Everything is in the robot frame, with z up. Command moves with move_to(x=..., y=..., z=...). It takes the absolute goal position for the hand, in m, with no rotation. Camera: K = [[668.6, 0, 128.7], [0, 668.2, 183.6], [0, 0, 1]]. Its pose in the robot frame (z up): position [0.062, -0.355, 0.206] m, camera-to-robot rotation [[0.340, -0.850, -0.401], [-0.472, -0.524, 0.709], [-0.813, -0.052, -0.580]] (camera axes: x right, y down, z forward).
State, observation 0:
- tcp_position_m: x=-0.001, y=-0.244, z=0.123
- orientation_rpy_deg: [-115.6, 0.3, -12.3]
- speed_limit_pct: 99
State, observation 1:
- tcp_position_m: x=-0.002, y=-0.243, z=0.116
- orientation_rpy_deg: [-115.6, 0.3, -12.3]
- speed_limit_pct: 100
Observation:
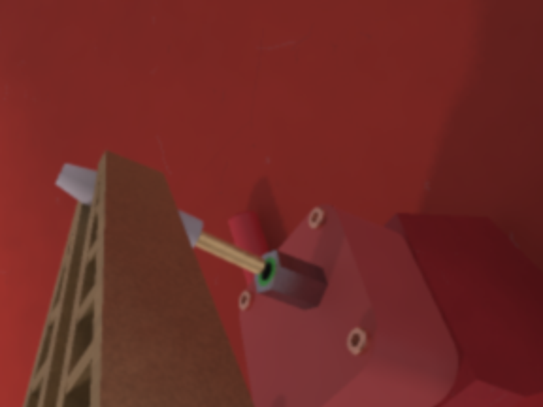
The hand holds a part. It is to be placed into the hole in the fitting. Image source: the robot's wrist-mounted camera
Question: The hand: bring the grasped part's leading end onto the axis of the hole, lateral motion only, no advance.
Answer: move_to(x=-0.002, y=-0.245, z=0.117)

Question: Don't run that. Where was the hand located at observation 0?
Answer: x=-0.001, y=-0.244, z=0.123
